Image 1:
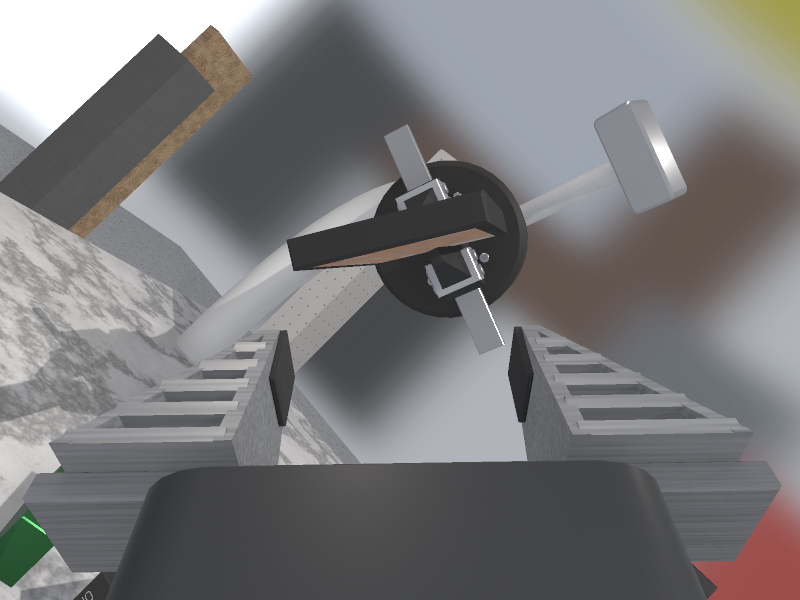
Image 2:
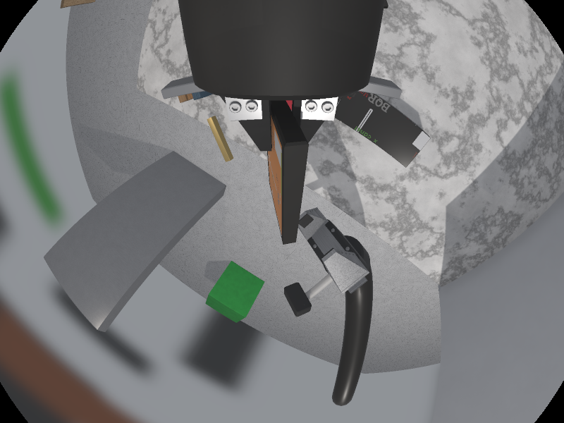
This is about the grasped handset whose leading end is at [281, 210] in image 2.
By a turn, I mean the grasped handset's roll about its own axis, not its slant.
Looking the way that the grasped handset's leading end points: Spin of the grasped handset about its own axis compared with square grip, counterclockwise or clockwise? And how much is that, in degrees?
Counterclockwise, 11 degrees
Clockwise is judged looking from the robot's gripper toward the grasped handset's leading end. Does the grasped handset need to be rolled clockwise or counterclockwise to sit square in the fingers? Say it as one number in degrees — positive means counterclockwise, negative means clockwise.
-11
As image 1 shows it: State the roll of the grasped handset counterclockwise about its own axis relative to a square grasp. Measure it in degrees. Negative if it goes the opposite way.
-11
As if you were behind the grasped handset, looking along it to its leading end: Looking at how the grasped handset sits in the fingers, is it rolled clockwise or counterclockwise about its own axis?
Counterclockwise
